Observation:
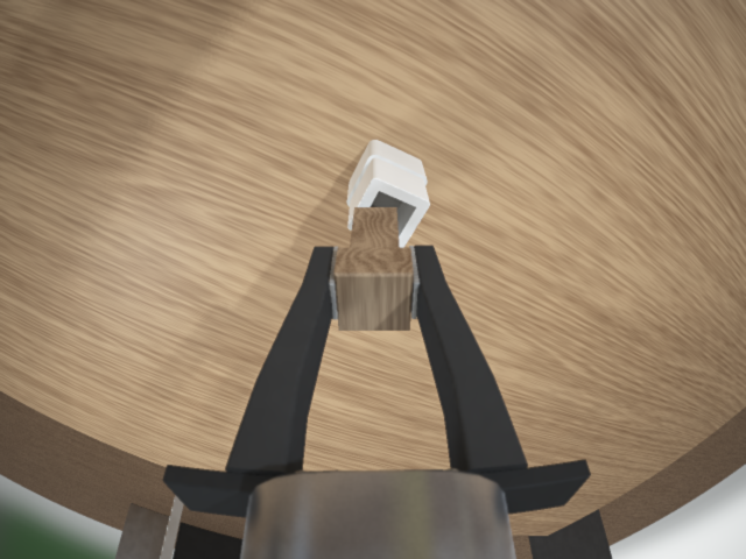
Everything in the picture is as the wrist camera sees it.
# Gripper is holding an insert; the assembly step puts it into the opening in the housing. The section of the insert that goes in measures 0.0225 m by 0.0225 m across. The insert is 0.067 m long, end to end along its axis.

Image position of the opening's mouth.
[388, 215]
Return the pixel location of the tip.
[375, 225]
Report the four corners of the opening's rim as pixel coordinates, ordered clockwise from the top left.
[378, 190], [416, 207], [397, 239], [360, 224]
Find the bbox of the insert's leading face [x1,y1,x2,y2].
[354, 207, 396, 243]
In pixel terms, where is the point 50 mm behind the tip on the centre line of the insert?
[374, 280]
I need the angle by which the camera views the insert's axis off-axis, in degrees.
30°
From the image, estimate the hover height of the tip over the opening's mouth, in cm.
0.69 cm
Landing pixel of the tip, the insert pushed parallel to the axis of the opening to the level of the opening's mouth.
[375, 219]
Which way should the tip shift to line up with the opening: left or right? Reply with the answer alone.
Right
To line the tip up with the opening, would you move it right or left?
Right
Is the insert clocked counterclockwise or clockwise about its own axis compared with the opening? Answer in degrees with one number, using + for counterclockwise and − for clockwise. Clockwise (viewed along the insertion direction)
26
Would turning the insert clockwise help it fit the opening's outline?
Yes.
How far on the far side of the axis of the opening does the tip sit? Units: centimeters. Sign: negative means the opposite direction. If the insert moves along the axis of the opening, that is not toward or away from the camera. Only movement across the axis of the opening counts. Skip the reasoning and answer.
0.19
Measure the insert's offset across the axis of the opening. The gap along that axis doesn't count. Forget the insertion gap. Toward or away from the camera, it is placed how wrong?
Too far away from the camera
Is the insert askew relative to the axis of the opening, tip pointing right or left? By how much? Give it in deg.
Right, 1°
